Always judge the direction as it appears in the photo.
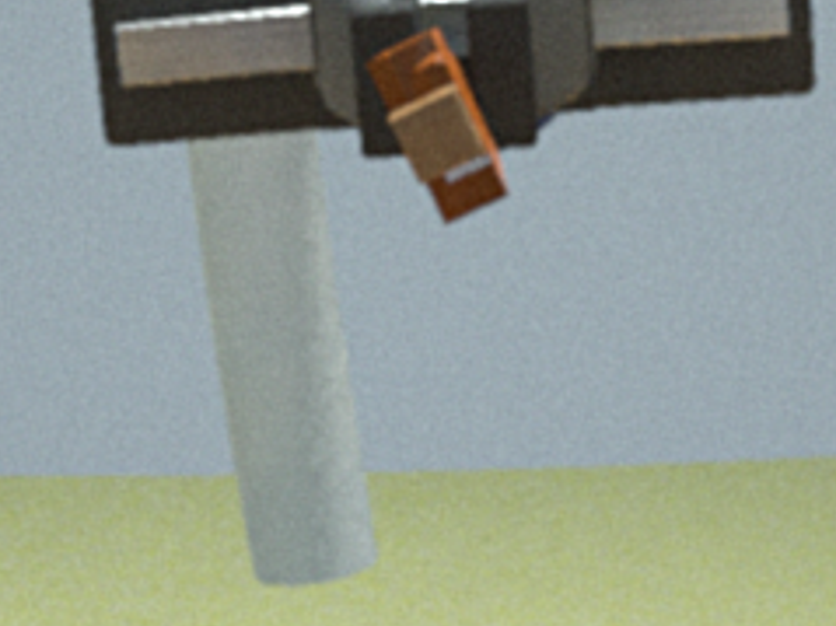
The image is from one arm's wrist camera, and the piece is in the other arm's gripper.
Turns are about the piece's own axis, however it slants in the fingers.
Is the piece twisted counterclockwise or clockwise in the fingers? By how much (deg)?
Counterclockwise, 21 degrees
